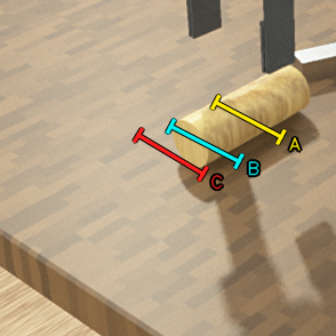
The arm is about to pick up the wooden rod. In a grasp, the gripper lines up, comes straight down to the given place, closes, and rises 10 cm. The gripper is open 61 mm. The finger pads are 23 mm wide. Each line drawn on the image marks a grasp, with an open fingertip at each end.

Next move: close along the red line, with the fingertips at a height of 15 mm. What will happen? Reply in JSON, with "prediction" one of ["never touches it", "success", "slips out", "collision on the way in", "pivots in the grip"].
{"prediction": "never touches it"}
